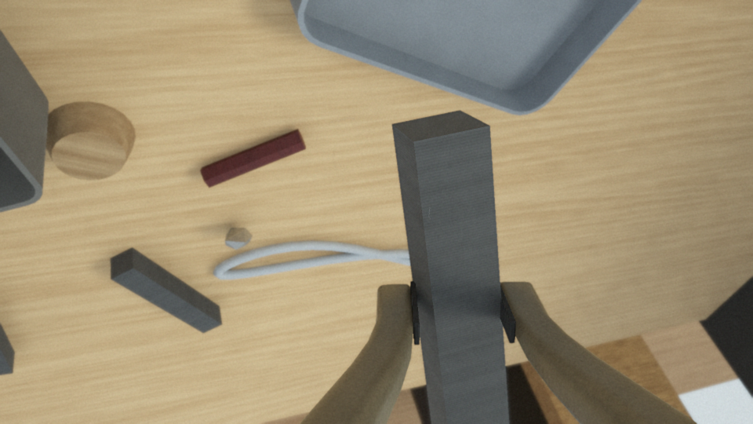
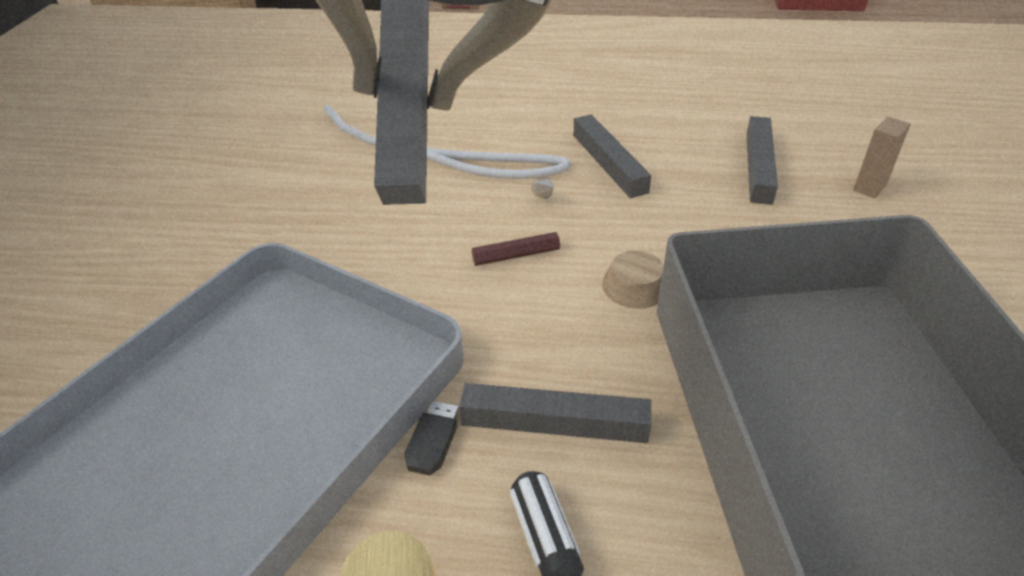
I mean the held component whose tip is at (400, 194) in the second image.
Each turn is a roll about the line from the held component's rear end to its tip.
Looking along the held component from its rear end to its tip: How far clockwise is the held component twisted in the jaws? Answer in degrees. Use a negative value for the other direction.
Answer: +15

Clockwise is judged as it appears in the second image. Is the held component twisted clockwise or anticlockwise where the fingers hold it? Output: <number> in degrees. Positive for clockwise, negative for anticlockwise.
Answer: -15

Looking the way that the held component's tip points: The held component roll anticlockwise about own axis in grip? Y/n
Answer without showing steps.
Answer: No
